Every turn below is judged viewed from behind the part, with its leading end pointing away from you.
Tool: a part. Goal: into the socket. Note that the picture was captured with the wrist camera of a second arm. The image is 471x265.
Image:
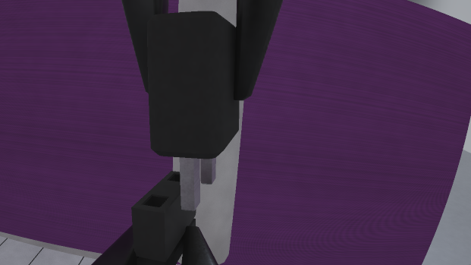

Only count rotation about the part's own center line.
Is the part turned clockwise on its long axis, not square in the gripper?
Yes
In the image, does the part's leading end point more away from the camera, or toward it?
Away
